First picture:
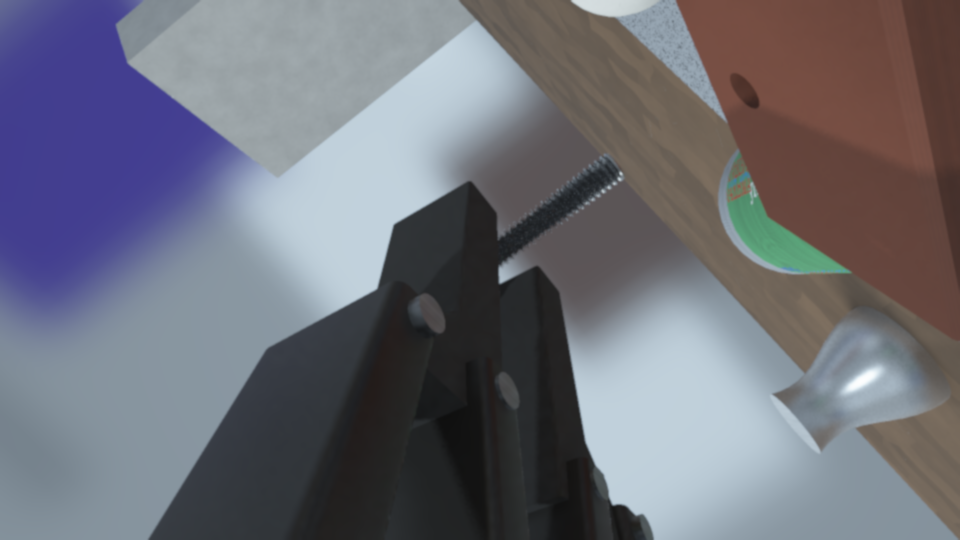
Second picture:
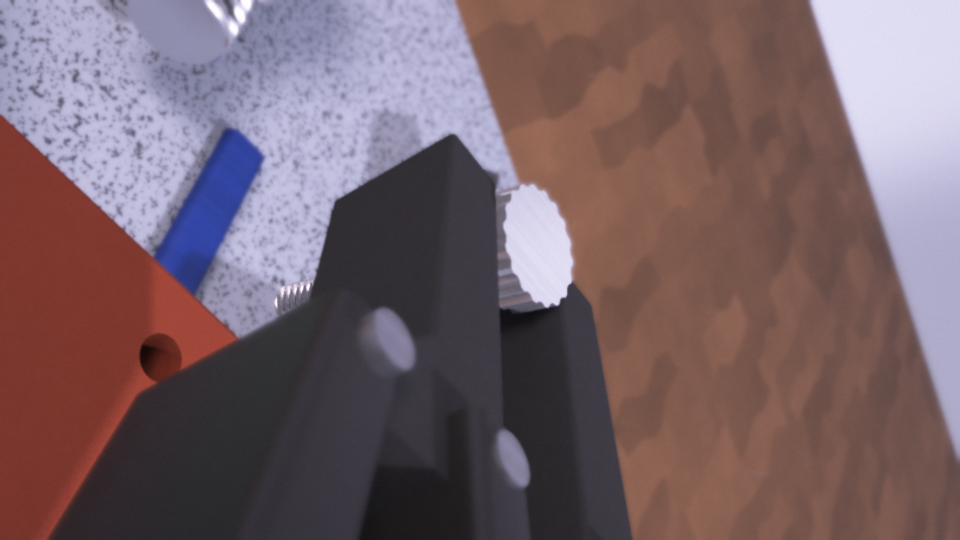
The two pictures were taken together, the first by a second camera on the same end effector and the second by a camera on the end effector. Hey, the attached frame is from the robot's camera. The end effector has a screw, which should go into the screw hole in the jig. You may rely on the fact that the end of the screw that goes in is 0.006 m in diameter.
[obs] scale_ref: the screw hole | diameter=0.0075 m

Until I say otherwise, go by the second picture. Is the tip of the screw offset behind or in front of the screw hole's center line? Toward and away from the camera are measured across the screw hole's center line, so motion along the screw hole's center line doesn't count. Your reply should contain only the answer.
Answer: Behind

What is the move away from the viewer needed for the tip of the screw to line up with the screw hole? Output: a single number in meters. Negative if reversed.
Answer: -0.0040

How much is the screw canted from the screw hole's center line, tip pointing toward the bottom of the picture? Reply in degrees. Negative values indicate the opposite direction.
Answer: -1
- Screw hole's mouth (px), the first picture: (744, 90)
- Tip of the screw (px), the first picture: (615, 165)
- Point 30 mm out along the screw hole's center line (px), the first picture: (602, 196)
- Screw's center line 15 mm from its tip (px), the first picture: (548, 214)
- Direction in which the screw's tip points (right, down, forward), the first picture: [0.80, -0.59, -0.08]
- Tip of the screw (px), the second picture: (289, 305)
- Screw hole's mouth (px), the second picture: (161, 357)
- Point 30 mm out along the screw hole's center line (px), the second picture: (303, 323)
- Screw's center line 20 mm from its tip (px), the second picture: (399, 278)
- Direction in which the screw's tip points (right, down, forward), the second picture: [-0.80, 0.19, 0.57]
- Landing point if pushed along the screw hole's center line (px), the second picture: (178, 334)
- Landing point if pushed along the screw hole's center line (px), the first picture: (727, 81)
